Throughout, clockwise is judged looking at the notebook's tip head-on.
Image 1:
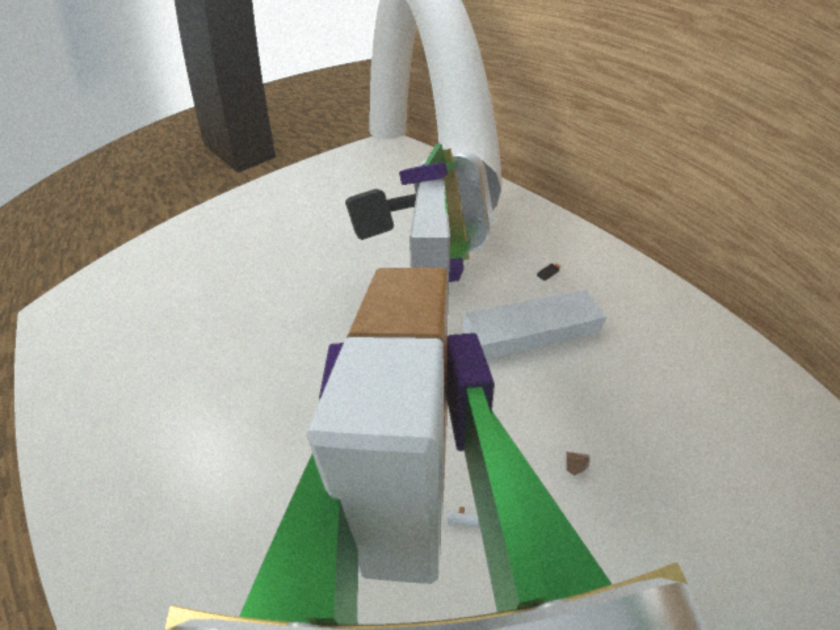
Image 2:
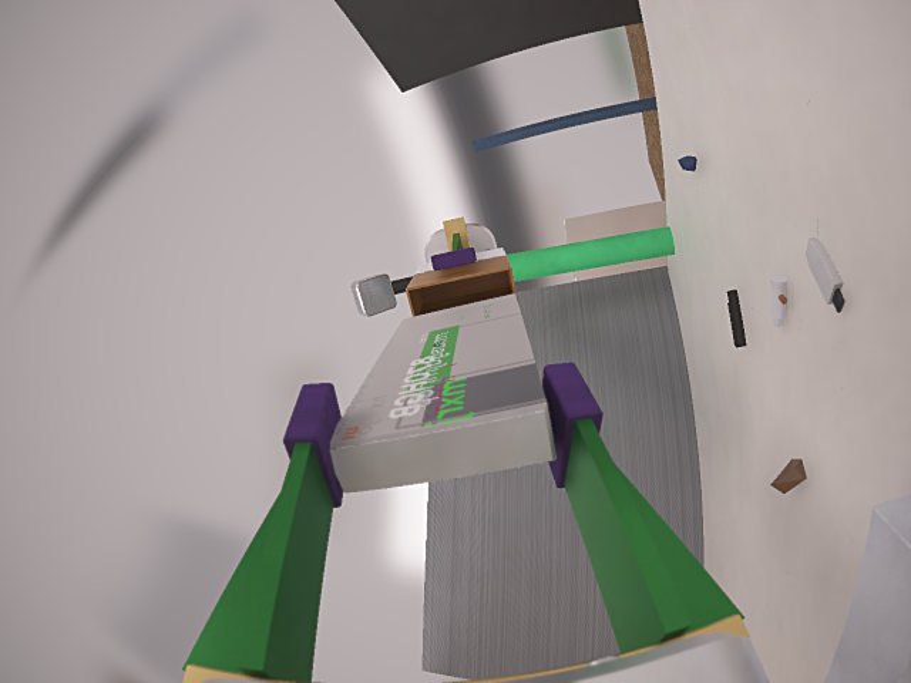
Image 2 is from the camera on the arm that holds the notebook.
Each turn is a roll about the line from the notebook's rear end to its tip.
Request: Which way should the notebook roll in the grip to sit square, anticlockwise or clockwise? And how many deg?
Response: Anticlockwise, 10.8 degrees
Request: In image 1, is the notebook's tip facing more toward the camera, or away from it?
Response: Toward
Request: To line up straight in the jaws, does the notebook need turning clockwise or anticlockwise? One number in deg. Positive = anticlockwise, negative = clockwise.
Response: 10.8
